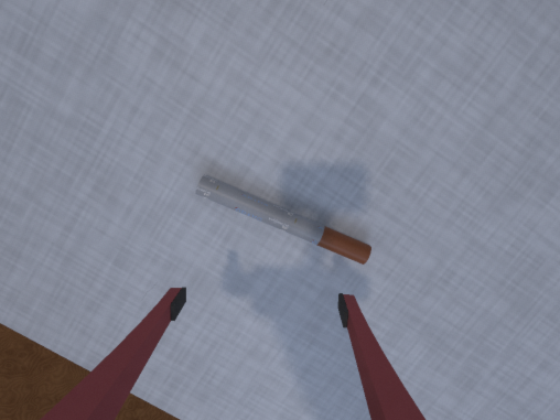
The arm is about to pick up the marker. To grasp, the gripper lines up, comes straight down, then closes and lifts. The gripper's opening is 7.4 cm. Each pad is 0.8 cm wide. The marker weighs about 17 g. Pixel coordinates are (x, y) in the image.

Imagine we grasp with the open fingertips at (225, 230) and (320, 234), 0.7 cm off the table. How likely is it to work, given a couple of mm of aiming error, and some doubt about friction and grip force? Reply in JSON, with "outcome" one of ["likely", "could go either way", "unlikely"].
{"outcome": "unlikely"}
